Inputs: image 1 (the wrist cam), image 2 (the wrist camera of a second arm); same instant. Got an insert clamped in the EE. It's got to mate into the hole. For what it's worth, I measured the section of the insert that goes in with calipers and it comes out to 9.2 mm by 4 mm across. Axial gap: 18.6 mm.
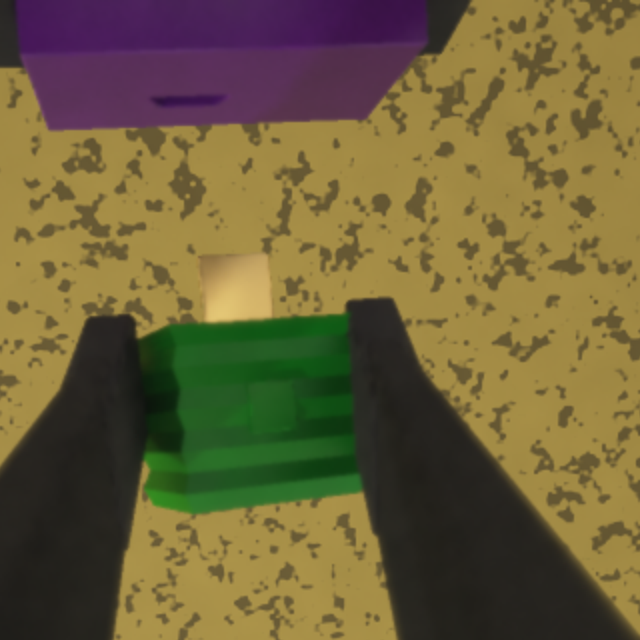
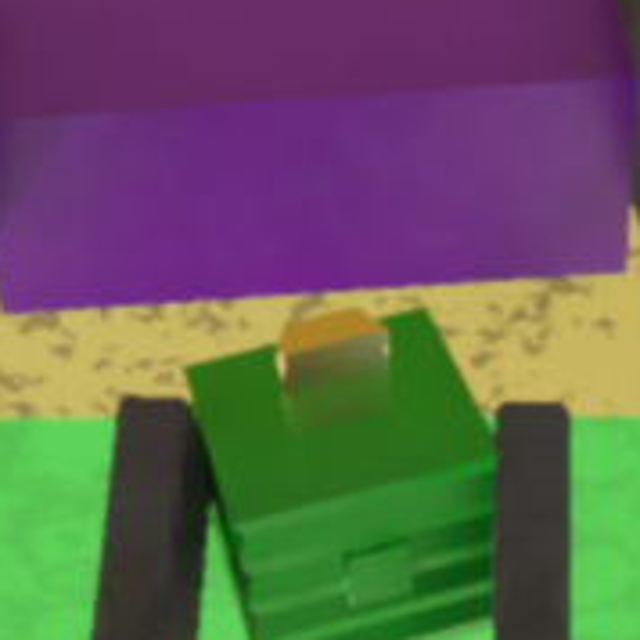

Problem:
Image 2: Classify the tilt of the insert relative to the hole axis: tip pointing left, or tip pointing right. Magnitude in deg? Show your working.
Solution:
Tip at (326, 328)
30 mm back along its center line: (356, 579)
If it were straight, that would be at (346, 573)
The difference has a component of 9.6 px right
At about 10.84 px/mm, that's 9.6 / 10.84 = 0.9 mm
Its tail end leans asin(0.9 / 30) = 2° that way, so its tip points left
Answer: 2° left
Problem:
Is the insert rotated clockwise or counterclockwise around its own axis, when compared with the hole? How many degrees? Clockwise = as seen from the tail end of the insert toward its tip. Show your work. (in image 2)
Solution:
Across its tip, its midline runs from (276, 340) to (376, 315)
Matched to the hole, that would run from (274, 333) to (378, 323)
So it's rolled about 14° clockwise
Answer: 14° clockwise
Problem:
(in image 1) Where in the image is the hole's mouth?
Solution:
(188, 101)
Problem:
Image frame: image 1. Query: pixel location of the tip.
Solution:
(228, 257)
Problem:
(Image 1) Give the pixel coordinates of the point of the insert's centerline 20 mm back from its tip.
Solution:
(244, 418)
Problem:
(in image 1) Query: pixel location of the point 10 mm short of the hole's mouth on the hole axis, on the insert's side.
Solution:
(194, 186)
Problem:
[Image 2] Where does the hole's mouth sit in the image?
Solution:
(263, 146)
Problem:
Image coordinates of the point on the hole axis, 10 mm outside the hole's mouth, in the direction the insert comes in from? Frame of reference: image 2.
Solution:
(273, 250)
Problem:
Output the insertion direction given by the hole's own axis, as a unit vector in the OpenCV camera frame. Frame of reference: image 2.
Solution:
[-0.06, -0.77, -0.63]
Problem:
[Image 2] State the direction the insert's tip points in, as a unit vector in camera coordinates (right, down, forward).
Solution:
[-0.09, -0.79, -0.61]
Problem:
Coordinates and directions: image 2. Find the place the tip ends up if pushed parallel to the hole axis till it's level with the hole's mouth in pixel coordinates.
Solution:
(311, 142)
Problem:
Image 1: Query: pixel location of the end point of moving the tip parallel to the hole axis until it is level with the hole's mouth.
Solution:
(218, 100)
